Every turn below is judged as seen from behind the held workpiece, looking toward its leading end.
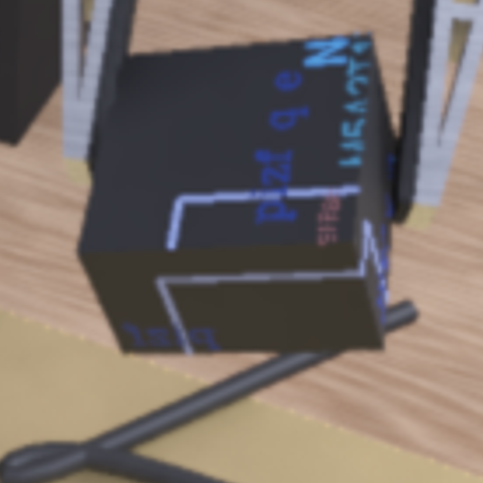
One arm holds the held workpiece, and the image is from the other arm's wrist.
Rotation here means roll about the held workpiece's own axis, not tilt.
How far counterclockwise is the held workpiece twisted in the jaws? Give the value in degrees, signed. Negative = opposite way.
-16
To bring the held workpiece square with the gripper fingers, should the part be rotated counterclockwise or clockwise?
counterclockwise
